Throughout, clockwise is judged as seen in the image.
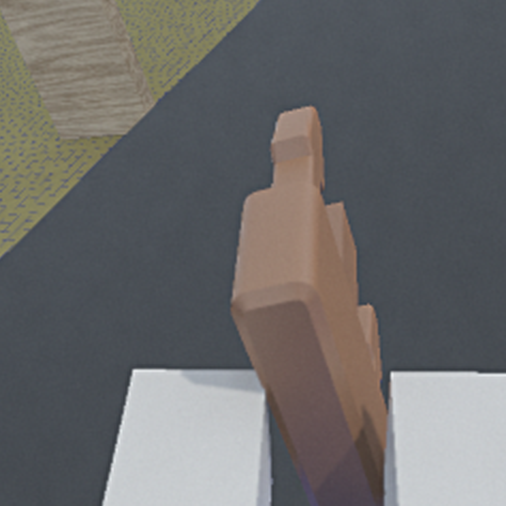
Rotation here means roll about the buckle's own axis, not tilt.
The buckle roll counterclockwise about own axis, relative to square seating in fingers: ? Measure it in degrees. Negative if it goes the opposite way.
16
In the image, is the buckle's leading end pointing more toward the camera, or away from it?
away
